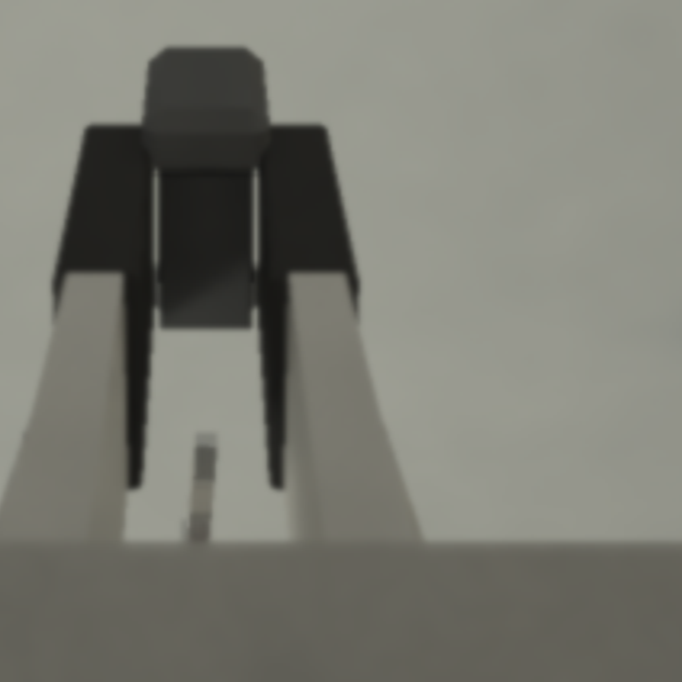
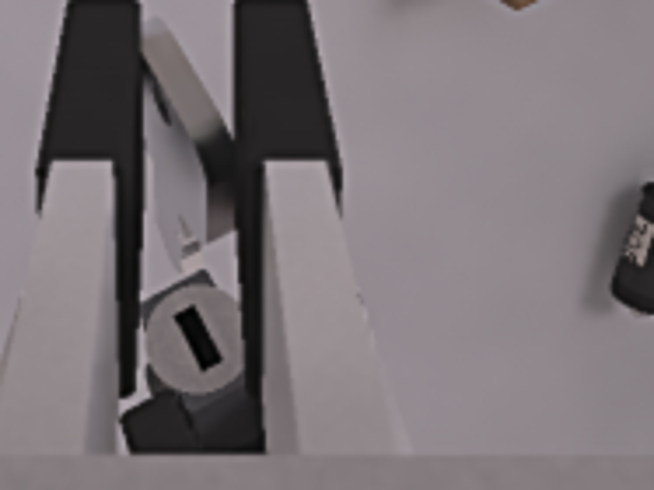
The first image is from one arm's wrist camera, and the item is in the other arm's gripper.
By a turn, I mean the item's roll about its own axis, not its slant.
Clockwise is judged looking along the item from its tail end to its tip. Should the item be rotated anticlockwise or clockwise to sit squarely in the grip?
clockwise

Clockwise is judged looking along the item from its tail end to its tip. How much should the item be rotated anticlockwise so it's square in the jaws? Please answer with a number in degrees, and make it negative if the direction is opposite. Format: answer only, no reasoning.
-27
